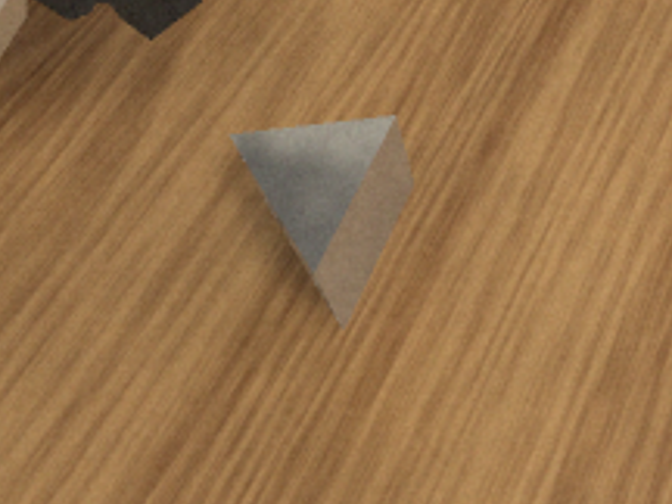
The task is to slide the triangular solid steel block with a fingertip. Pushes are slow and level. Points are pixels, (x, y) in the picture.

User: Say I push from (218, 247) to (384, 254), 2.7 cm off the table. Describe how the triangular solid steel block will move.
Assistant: It slides, and turns counterclockwise by about 45° (seen from above).
